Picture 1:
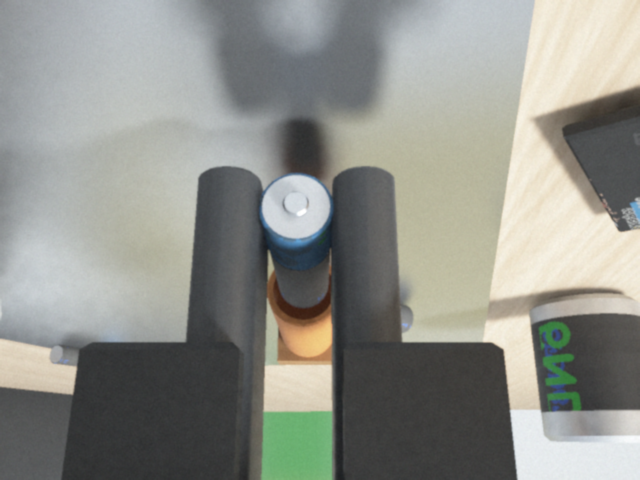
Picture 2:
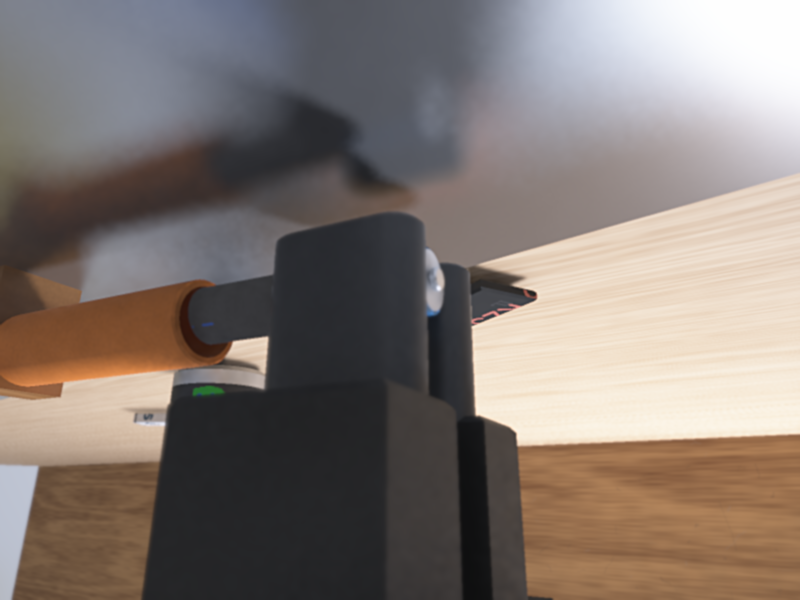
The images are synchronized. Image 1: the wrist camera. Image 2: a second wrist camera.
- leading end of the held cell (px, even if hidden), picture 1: (303, 284)
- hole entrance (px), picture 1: (303, 289)
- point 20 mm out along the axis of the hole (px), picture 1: (300, 262)
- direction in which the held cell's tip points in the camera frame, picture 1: [0.00, 0.32, 0.95]
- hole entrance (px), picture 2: (207, 321)
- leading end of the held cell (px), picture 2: (208, 315)
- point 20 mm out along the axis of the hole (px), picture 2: (298, 307)
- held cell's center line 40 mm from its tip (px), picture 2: (408, 283)
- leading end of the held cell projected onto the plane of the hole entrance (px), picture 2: (207, 316)
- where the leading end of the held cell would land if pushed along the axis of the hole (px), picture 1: (303, 284)
